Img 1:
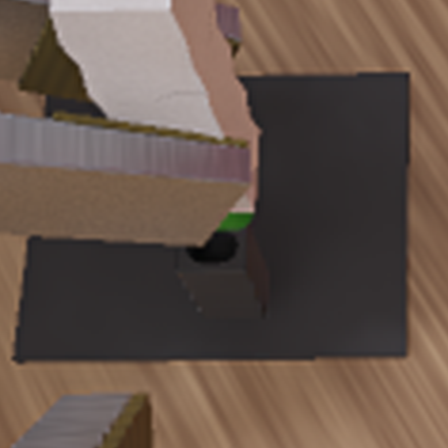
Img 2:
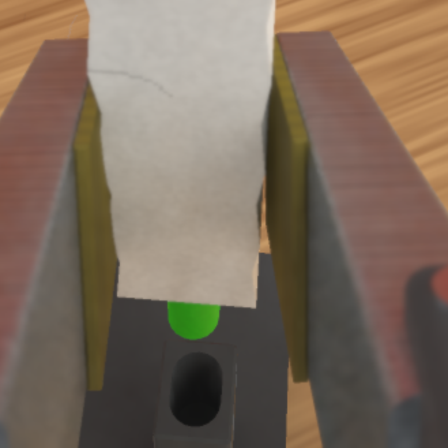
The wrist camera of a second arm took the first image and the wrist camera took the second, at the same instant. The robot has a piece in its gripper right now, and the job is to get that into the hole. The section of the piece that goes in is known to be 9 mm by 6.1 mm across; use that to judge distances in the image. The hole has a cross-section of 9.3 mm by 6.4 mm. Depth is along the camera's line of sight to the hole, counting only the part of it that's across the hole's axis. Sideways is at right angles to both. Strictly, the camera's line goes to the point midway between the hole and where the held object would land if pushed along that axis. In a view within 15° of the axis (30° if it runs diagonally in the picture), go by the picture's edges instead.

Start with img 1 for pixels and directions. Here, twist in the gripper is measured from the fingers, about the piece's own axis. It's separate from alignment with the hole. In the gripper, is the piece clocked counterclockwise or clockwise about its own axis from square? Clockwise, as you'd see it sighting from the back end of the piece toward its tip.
clockwise
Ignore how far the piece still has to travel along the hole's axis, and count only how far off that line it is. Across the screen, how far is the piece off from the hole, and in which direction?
5 mm to the right
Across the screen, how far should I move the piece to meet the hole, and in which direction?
5 mm to the left
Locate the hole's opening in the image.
(212, 246)
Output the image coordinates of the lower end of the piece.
(227, 214)
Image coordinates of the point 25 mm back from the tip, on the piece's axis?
(195, 143)
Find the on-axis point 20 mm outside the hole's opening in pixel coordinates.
(187, 196)
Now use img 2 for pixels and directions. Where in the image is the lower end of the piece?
(194, 304)
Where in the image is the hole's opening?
(196, 388)
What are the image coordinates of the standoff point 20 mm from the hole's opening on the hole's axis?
(194, 312)
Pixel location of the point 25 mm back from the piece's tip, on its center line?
(192, 188)
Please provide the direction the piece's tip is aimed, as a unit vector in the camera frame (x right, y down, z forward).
[0.00, 0.72, 0.70]
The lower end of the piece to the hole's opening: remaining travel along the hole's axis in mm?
12 mm
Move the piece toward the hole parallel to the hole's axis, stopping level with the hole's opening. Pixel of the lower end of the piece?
(195, 349)
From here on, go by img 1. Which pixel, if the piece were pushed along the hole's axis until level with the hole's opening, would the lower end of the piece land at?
(240, 243)
